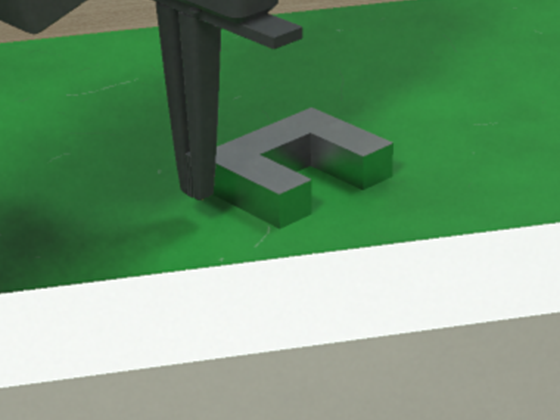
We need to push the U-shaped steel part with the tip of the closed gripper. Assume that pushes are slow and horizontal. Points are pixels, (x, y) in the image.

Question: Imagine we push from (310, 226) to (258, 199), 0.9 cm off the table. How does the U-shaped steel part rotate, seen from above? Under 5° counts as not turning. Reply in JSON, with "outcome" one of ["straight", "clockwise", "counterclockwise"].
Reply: {"outcome": "clockwise"}
